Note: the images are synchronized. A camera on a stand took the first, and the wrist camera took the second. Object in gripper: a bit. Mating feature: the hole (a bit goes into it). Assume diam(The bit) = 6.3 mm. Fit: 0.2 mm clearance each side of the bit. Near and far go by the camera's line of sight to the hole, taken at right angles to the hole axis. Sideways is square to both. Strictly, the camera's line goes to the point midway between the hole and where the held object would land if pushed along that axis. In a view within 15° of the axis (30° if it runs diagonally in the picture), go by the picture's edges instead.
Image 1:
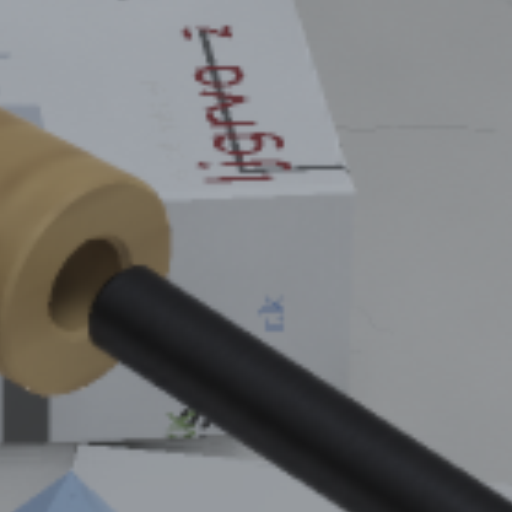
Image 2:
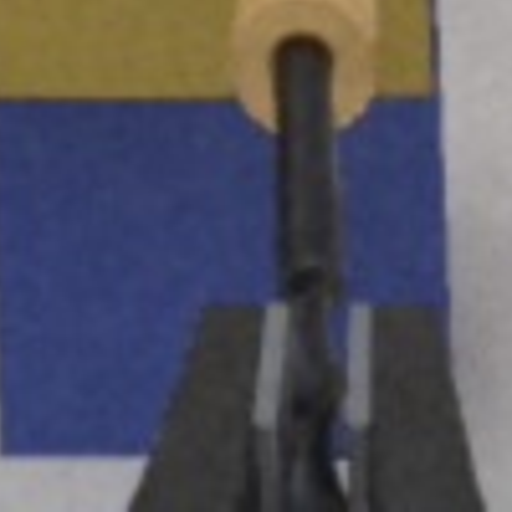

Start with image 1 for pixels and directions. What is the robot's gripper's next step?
Swing the bit's tail end 4.1° toward the top of the picture and 7.4° nearer to the camera, pivoting on its leading end. Then slide it straight in.
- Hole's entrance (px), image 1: (90, 288)
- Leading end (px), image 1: (114, 302)
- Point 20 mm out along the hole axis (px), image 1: (314, 409)
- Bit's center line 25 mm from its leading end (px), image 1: (408, 494)
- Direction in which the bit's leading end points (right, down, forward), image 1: [-0.65, -0.44, 0.62]
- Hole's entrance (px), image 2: (302, 65)
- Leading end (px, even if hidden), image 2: (302, 74)
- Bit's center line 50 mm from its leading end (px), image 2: (316, 409)
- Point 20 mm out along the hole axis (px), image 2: (295, 149)
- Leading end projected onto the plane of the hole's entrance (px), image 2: (302, 66)
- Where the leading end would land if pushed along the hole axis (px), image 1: (90, 289)
